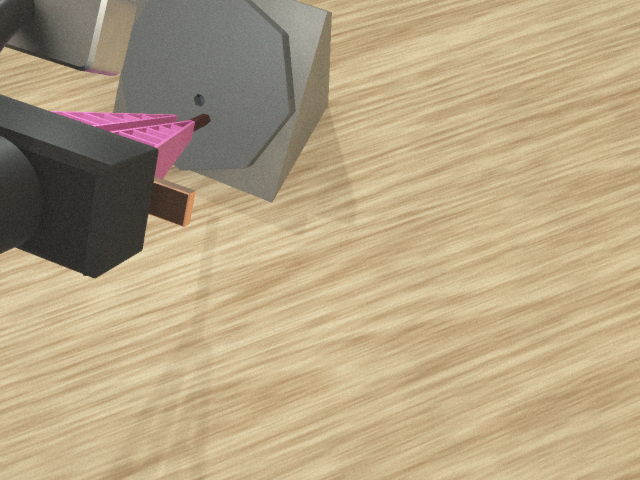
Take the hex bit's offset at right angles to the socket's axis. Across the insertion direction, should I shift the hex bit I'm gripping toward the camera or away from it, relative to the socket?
I should shift it away from the camera.
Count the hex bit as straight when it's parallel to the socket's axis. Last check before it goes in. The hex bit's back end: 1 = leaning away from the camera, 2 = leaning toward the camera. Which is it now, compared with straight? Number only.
2
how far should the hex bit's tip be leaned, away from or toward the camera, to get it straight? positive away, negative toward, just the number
-11°
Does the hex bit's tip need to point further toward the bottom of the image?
Yes
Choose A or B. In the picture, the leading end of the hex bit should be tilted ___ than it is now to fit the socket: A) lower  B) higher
A
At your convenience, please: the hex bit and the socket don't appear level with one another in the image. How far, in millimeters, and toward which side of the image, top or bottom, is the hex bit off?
Toward the bottom, 12 mm
